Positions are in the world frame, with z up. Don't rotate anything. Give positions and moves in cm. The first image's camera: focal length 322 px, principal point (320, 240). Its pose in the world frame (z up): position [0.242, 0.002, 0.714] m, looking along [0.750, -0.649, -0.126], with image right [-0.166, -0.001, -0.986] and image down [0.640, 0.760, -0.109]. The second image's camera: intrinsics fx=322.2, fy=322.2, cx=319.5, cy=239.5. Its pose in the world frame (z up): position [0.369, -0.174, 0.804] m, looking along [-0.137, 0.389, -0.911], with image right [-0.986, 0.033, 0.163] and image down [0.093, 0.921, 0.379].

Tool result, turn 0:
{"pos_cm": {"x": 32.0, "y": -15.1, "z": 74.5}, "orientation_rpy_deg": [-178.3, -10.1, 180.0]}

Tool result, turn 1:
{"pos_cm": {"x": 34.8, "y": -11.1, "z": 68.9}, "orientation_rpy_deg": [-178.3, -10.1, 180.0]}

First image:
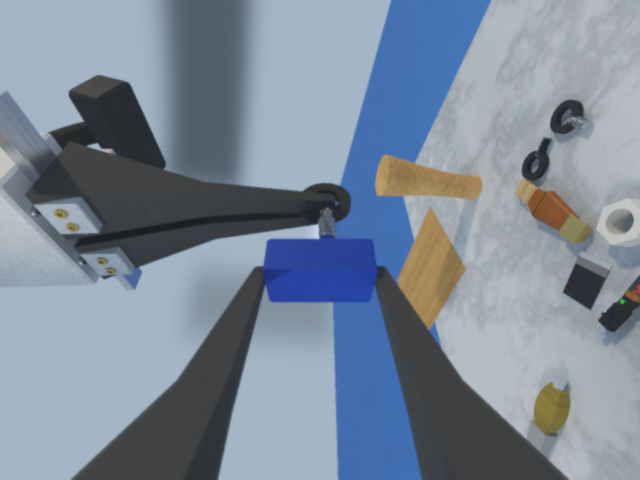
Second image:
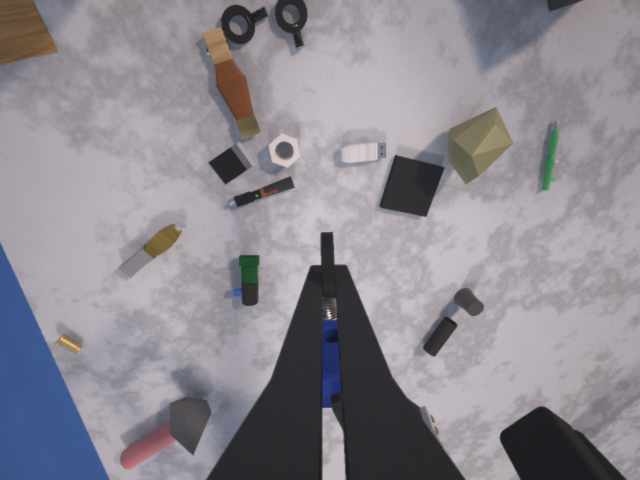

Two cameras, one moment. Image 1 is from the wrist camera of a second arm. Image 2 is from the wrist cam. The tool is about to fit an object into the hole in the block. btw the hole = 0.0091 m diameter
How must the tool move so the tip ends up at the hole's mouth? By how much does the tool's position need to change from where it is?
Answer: {"x": 0.0, "y": 0.9, "z": 0.2}
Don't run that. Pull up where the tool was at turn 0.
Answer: {"x": 32.0, "y": -15.1, "z": 74.5}
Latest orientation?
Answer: [-178.3, -10.1, 180.0]
